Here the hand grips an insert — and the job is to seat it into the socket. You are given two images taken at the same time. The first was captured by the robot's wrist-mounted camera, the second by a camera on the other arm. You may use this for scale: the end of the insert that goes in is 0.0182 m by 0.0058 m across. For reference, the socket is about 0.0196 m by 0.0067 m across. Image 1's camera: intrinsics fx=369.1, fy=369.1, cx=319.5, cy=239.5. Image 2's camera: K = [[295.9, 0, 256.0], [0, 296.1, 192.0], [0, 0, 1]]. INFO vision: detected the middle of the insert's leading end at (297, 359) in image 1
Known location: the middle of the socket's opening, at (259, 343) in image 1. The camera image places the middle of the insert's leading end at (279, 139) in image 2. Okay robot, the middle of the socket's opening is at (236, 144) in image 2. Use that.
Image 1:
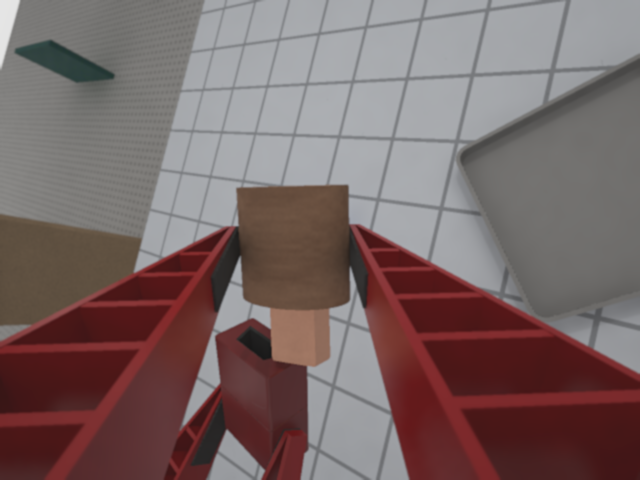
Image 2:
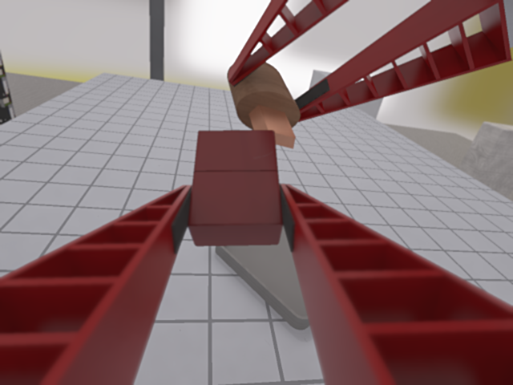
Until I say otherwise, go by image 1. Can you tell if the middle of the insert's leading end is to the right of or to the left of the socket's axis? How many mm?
Right, 11.5 mm
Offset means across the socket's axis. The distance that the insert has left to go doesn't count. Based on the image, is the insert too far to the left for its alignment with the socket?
No
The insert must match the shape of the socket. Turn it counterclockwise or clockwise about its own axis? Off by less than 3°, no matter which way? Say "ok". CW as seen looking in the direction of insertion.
Clockwise
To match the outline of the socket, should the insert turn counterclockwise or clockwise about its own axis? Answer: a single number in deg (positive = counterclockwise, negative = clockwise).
-24.2
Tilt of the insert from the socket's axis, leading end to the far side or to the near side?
Near side
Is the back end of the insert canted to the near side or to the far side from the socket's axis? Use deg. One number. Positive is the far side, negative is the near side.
11.8
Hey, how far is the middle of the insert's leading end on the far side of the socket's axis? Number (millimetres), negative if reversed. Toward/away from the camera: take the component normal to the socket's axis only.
-13.4
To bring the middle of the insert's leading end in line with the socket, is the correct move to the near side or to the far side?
Far side
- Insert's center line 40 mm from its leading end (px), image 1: (292, 222)
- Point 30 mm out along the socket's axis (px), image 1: (253, 259)
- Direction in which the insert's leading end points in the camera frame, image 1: [0.03, 0.99, 0.16]
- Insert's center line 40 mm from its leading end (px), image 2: (259, 90)
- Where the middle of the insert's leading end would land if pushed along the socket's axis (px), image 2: (279, 145)
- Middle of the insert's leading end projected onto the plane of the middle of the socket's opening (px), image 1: (298, 368)
